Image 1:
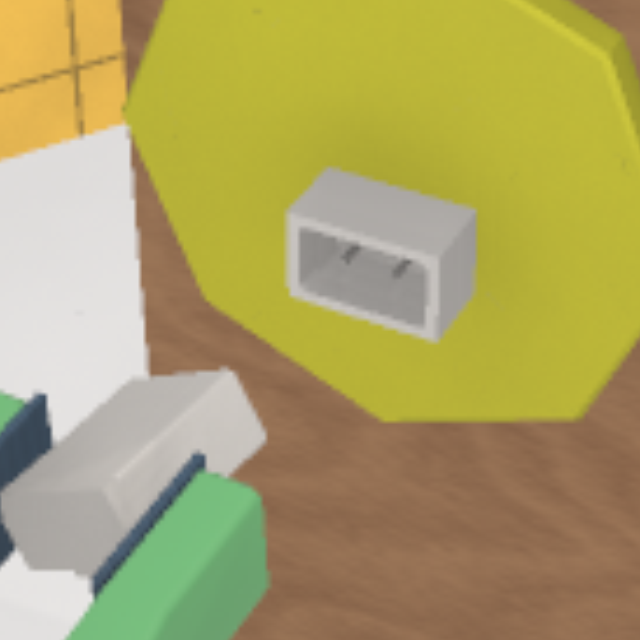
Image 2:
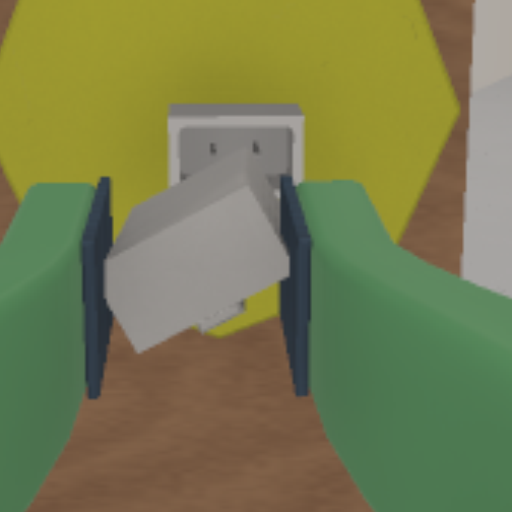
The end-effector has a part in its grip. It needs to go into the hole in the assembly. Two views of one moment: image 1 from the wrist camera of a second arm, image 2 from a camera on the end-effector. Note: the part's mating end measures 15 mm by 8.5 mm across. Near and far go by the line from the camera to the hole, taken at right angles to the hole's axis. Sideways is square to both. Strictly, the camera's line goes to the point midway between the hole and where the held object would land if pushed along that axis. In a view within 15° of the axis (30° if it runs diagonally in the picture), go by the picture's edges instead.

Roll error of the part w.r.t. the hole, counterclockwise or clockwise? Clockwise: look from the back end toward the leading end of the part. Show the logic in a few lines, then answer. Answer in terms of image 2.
Across its leading end, its midline runs from (147, 242) to (267, 178)
Matched to the hole, that would run from (138, 209) to (275, 211)
So it's rolled about 29° counterclockwise
=> Counterclockwise
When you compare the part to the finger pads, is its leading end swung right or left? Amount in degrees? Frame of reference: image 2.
4 degrees right
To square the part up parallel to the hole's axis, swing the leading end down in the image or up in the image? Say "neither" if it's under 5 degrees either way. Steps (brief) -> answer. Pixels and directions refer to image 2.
Leading end at (206, 210)
20 mm back along its center line: (192, 266)
If it were straight, that would be at (209, 272)
The difference has a component of 5.4 px up in the image
At about 10.49 px/mm, that's 5.4 / 10.49 = 0.5 mm
Its back end leans asin(0.5 / 20) = 1° that way, so its leading end points down in the image
=> neither
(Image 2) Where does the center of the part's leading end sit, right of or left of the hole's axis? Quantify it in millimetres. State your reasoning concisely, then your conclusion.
Leading end at (206, 210), hole at (236, 158)
Gap along the axis ≈ 26.9 mm
Pushed straight in, it lands at (204, 154)
Its miss has a component of 31.9 px left
Scale that way ≈ 7.46 px/mm
Offset = 31.9 / 7.46 = 4.3 mm
=> 4.3 mm left
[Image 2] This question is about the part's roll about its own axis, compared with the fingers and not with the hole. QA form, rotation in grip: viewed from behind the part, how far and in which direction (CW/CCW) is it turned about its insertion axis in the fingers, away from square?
29° CCW
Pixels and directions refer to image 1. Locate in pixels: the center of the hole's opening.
(361, 277)
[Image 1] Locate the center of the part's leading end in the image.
(198, 408)
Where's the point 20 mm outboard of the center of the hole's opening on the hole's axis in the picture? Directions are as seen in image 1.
(270, 386)
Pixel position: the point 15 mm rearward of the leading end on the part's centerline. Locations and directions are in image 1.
(106, 493)
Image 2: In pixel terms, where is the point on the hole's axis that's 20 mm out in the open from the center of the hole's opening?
(242, 198)
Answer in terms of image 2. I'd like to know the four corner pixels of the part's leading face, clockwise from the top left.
(128, 209), (247, 144), (286, 211), (166, 274)
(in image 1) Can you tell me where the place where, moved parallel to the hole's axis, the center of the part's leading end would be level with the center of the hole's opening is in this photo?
(326, 262)
